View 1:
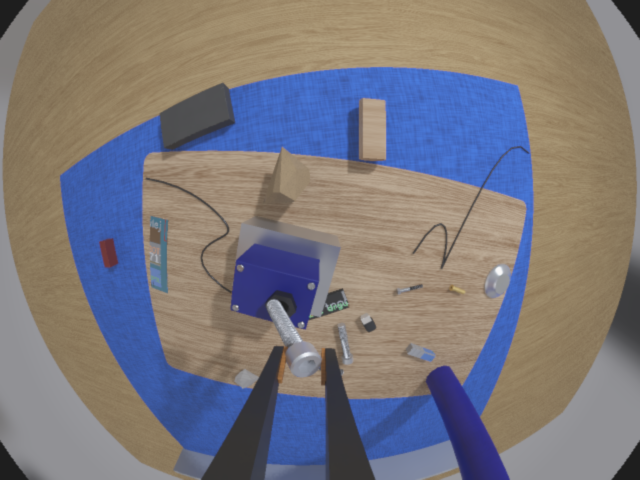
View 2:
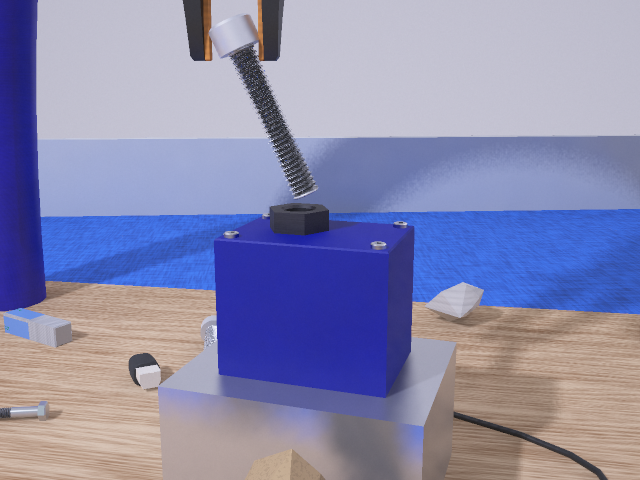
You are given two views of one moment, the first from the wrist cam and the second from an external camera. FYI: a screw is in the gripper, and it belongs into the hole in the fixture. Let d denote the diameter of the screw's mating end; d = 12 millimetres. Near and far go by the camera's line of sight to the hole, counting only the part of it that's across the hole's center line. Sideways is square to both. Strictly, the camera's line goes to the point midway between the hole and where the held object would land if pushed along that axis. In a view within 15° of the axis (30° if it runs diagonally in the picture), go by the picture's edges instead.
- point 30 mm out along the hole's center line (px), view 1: (274, 327)
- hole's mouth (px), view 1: (280, 308)
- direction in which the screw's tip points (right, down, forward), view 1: [-0.40, -0.20, 0.89]
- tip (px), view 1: (273, 305)
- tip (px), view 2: (306, 194)
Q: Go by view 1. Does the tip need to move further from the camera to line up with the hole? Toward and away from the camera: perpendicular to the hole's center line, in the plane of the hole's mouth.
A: yes
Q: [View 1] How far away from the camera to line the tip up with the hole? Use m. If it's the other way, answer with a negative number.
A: 0.0047
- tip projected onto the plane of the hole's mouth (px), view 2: (306, 211)
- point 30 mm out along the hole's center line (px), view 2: (298, 139)
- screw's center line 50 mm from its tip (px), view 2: (256, 84)
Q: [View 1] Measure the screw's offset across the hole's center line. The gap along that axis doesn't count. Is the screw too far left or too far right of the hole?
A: left
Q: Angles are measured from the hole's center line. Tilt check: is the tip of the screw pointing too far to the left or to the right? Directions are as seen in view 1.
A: left
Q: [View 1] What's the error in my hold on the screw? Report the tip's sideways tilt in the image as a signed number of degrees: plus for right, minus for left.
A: -22°
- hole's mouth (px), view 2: (298, 208)
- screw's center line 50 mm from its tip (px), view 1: (291, 339)
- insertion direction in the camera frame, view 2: [0.00, 0.97, 0.23]
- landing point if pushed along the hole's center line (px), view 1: (275, 301)
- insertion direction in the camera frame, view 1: [0.01, -0.23, 0.97]
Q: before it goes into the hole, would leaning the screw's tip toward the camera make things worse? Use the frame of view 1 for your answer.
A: no
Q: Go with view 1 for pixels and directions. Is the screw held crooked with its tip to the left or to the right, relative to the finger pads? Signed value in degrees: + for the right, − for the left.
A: -24
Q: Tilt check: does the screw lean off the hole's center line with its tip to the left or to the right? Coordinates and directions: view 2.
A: right
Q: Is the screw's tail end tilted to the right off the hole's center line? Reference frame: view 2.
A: no
